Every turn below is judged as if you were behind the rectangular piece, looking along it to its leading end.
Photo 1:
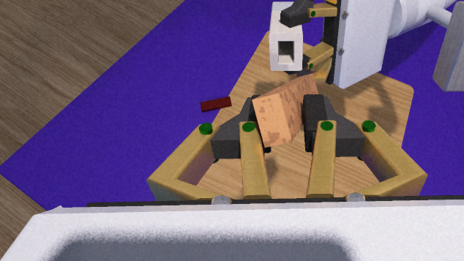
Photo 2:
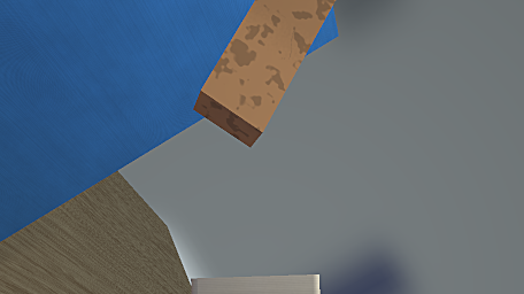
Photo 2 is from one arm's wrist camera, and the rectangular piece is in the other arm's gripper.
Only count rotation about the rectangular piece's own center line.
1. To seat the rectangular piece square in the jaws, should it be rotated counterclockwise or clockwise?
Clockwise
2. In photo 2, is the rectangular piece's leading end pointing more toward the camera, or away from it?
Toward
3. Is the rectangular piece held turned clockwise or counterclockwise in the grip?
Counterclockwise
